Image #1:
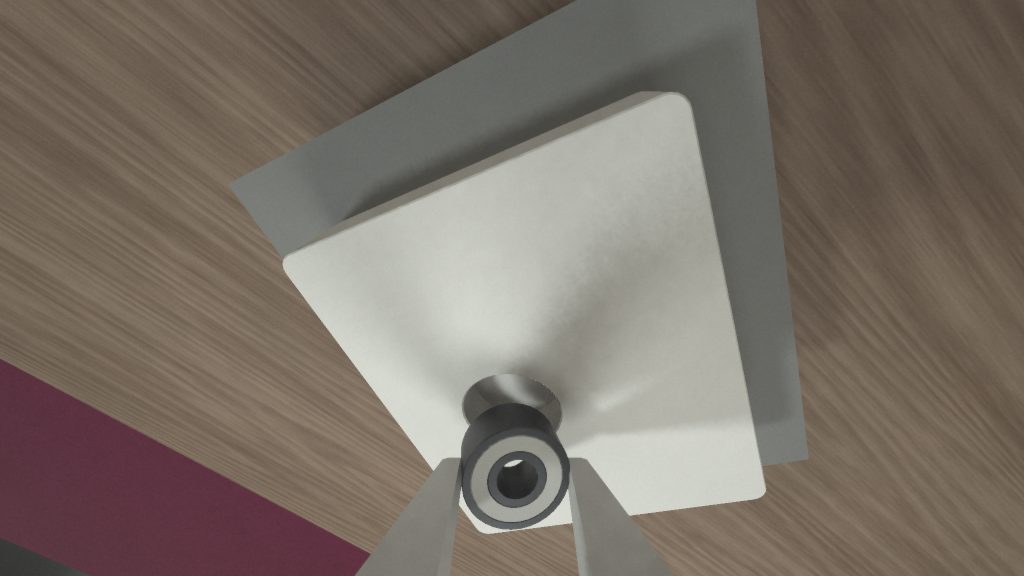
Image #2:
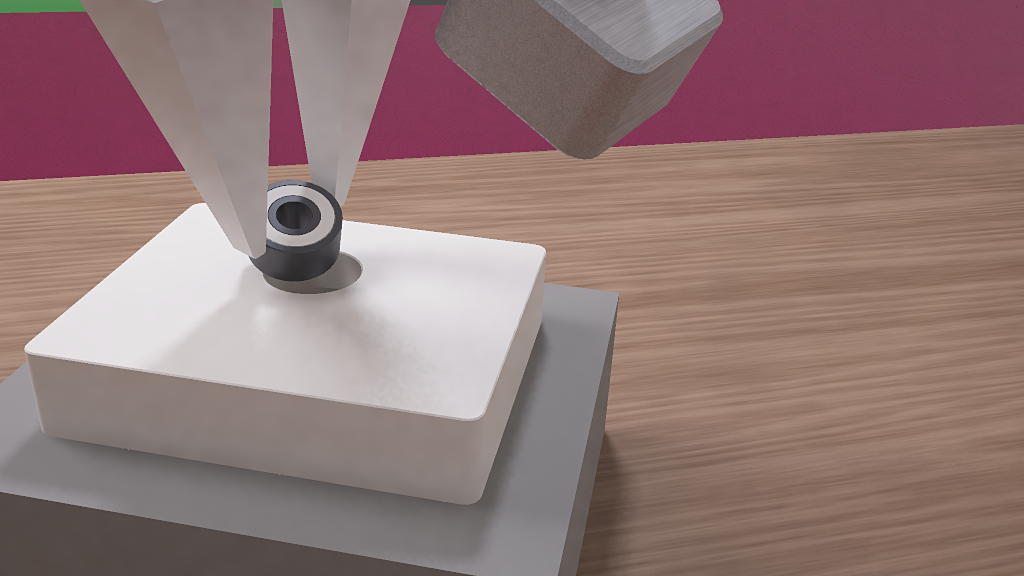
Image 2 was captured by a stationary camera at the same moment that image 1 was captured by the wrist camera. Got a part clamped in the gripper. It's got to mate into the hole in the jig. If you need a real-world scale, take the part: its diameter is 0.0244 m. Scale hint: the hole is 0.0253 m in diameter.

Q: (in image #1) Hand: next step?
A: Swing the part's tail end 12.5 degrees to the left and 22.8 degrees further from the camera, pivoting on its leading end. Shift the part 0.8 mm to the left and 6.6 mm nearer to the camera. Then slide it straight in.
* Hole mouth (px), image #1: [511, 413]
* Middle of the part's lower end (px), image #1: [509, 449]
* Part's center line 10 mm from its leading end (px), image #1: [516, 474]
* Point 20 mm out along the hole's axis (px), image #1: [500, 486]
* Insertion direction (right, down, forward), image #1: [0.11, -0.46, 0.88]
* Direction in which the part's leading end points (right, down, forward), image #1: [-0.16, -0.12, 0.98]
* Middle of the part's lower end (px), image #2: [293, 244]
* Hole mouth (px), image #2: [313, 270]
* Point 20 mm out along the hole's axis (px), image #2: [309, 200]
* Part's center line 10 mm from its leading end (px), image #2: [294, 220]
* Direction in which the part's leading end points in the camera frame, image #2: [-0.19, 0.59, 0.79]
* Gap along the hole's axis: 5.6 mm
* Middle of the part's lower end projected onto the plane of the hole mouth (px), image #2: [294, 263]
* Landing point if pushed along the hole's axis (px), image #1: [512, 431]
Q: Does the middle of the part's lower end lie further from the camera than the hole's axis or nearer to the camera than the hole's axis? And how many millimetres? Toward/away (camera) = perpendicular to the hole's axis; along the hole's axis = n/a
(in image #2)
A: Further, 4.7 mm
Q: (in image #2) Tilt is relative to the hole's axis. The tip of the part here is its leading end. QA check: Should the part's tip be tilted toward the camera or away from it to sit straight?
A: The tip should be tilted 25.6° toward the camera.
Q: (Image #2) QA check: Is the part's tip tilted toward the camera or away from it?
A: The tip is tilted 25.6° away from the camera.
